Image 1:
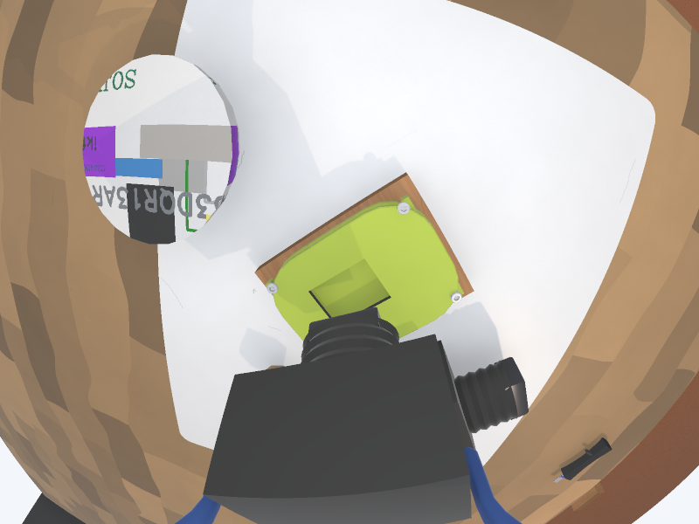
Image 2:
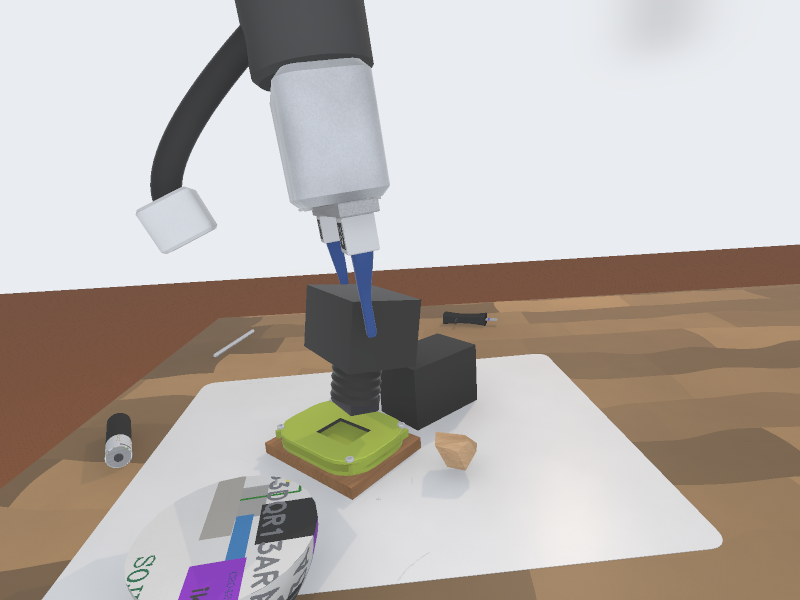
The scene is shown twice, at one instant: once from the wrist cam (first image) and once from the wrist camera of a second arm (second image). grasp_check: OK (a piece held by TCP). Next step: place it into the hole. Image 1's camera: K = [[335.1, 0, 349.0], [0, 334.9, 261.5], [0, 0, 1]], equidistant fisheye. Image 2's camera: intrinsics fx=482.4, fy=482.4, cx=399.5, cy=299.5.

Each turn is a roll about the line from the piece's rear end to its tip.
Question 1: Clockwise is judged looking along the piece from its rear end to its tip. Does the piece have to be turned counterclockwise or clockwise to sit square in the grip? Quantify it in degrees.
clockwise, 17.8 degrees
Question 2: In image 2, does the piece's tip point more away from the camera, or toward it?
away
